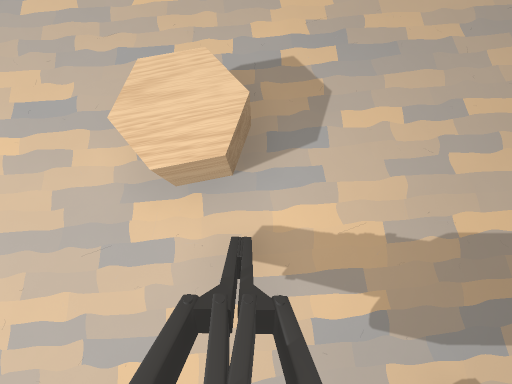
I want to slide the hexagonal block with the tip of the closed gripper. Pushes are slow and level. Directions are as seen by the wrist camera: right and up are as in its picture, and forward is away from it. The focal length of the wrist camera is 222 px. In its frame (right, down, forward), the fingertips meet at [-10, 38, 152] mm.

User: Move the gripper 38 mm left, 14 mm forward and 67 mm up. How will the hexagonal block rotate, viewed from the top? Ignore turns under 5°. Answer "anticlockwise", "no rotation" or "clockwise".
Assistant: clockwise

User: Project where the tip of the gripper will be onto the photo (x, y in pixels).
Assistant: [192, 153]

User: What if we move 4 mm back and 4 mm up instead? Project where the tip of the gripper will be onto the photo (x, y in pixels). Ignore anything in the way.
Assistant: [241, 243]
